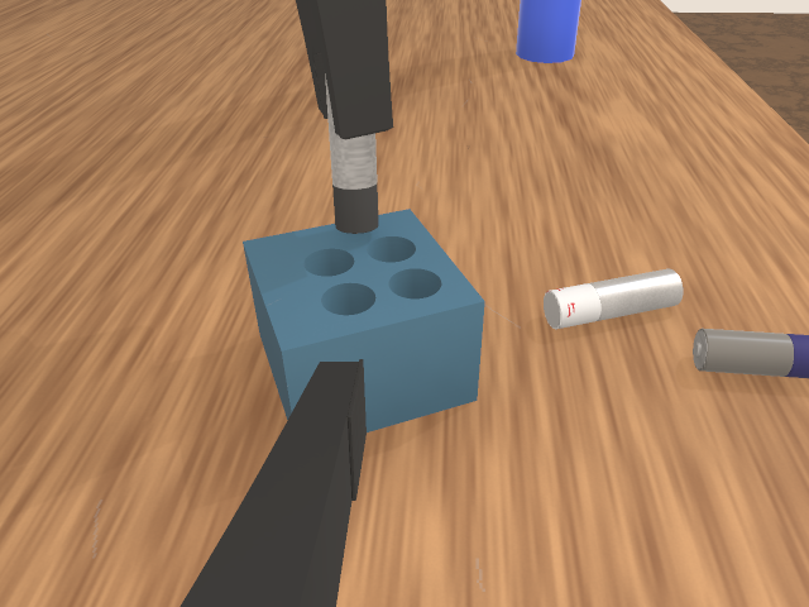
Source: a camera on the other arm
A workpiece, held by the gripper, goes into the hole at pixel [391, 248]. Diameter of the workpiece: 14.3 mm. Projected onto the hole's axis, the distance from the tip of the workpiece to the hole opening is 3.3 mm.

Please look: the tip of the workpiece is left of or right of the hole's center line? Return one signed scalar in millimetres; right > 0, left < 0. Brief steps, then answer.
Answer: Lower end at (357, 226), hole at (391, 248)
Gap along the axis ≈ 3.3 mm
Pushed straight in, it lands at (357, 235)
Its miss has a component of 33.0 px left
Scale that way ≈ 3.06 px/mm
Offset = 33.0 / 3.06 = 10.8 mm
=> -10.8
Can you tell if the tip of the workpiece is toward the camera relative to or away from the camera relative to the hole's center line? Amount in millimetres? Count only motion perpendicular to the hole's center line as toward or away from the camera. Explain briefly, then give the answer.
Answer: Lower end at (357, 226), hole at (391, 248)
Gap along the axis ≈ 3.3 mm
Pushed straight in, it lands at (357, 235)
Its miss has a component of 15.1 px away from the camera
Scale that way ≈ 1.6 px/mm
Offset = 15.1 / 1.6 = 9.4 mm
=> away, 9.4 mm
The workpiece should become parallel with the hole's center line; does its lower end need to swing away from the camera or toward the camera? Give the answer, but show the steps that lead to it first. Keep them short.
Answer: If it were straight, the workpiece would be seen about 60° from end-on
It's seen about 70° from end-on
Its rear end leans 70 - 60 = 10° away from the camera, so its lower end points toward the camera
=> away
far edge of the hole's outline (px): (390, 236)
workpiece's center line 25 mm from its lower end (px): (353, 151)
